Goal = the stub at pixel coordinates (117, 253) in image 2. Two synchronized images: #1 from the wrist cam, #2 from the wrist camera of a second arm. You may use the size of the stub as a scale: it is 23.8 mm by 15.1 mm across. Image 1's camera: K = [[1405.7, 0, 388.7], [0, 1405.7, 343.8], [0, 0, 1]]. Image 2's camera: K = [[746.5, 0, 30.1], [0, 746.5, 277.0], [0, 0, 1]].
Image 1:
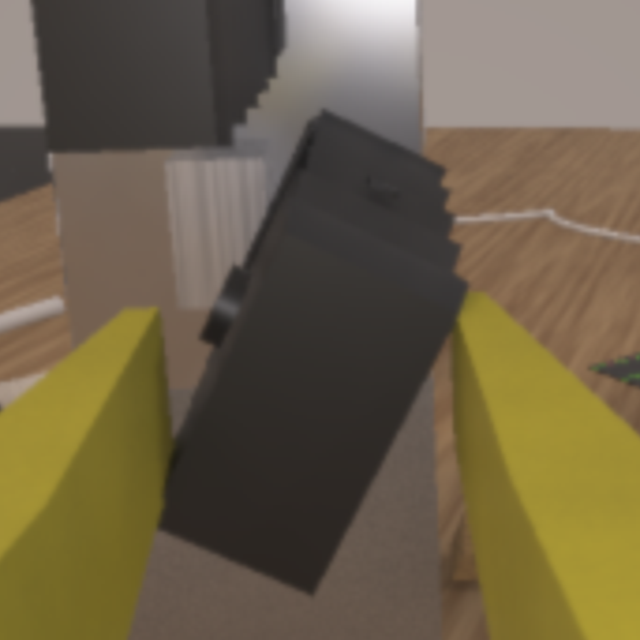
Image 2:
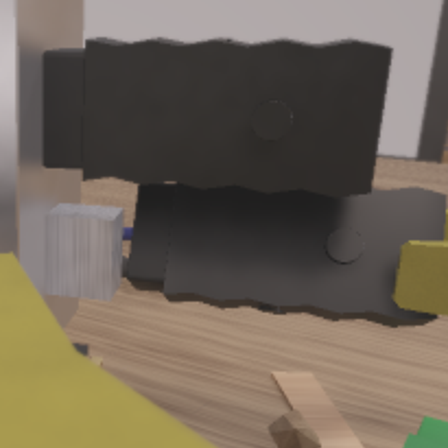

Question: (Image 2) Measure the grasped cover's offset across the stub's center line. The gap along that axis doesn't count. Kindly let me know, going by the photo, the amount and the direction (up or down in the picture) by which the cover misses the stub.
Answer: Up, 6 mm
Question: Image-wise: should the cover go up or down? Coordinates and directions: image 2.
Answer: Down
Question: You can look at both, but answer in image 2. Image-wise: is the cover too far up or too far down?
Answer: Too far up
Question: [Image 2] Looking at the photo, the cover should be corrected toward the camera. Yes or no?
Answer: Yes
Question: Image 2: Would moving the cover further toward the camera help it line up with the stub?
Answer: Yes
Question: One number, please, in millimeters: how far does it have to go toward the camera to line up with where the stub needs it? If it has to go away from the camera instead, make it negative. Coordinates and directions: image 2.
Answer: +17 mm
